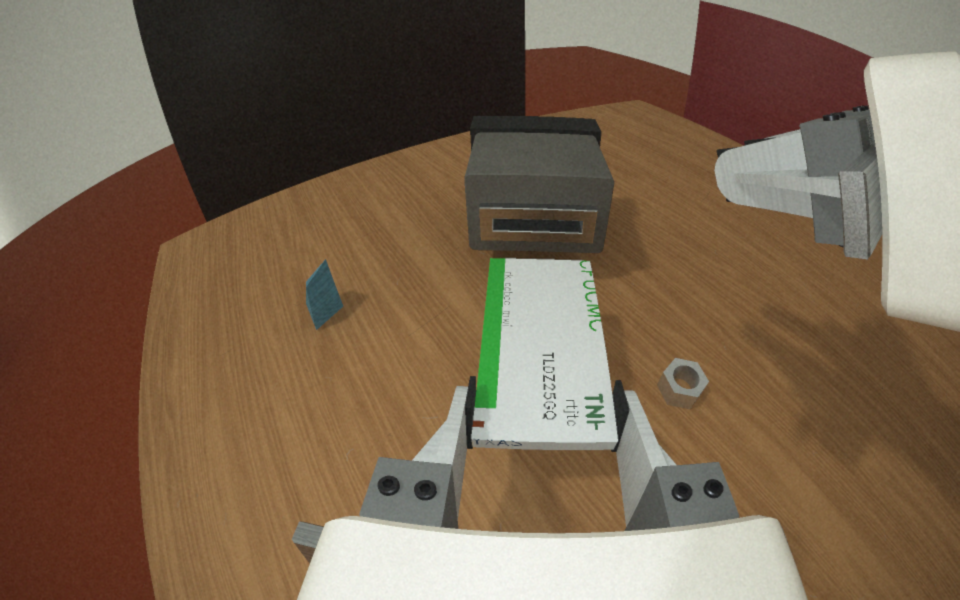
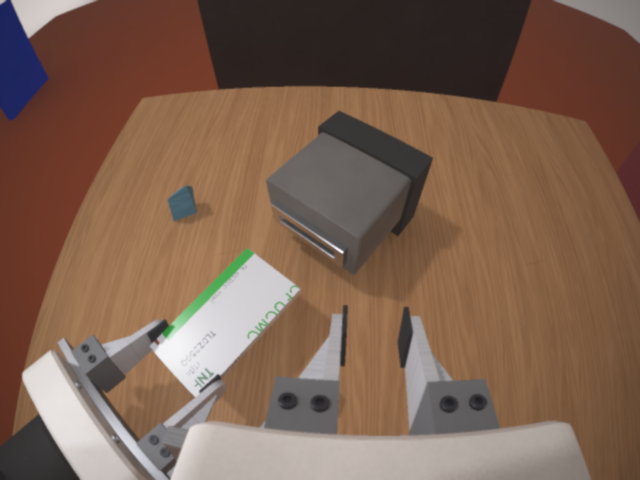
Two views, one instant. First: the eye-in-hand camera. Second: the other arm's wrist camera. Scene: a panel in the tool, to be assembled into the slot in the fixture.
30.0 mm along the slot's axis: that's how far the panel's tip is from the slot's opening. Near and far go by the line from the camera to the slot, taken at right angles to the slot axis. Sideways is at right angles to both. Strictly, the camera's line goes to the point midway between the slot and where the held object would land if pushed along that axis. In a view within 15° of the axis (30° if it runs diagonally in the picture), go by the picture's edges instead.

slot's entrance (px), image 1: [538, 225]
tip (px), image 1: [540, 264]
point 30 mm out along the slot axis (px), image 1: [539, 264]
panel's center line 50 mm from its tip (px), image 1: [543, 355]
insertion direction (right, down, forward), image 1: [0.08, -0.70, 0.71]
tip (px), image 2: [273, 269]
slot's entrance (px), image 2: [305, 235]
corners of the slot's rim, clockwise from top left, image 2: [279, 215], [333, 252], [333, 257], [280, 221]
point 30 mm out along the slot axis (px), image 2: [273, 269]
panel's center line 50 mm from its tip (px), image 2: [214, 330]
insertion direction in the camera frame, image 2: [0.63, -0.67, 0.40]
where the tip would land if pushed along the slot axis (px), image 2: [305, 235]
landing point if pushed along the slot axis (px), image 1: [538, 225]
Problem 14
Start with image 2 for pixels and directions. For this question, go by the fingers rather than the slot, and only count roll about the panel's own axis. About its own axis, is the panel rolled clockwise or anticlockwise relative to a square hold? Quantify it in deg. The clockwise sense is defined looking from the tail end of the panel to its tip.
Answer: anticlockwise, 1 degree
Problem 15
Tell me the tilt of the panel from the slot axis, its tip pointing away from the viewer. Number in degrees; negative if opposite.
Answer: 0
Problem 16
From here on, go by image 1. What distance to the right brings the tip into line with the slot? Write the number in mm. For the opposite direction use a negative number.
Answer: 0.0
